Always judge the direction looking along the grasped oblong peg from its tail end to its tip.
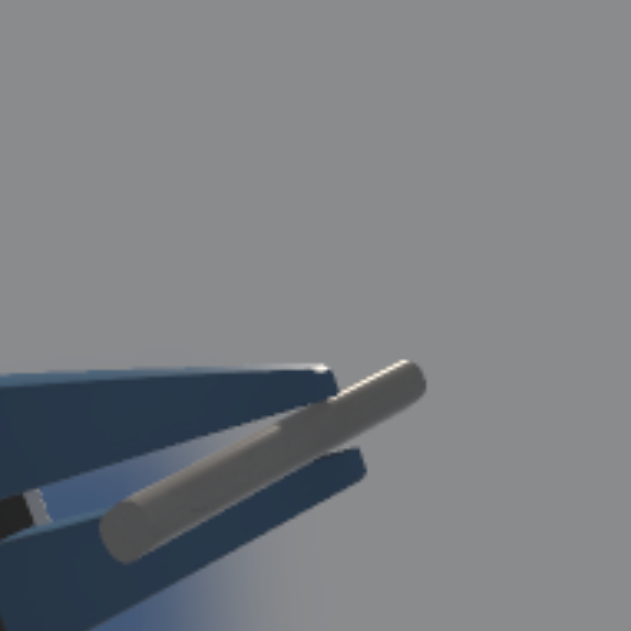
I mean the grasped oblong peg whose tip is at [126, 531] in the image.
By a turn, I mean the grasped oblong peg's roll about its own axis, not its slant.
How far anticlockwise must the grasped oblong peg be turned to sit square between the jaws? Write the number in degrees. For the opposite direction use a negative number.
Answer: 16
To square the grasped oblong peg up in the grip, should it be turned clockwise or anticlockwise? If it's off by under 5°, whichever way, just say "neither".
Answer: anticlockwise
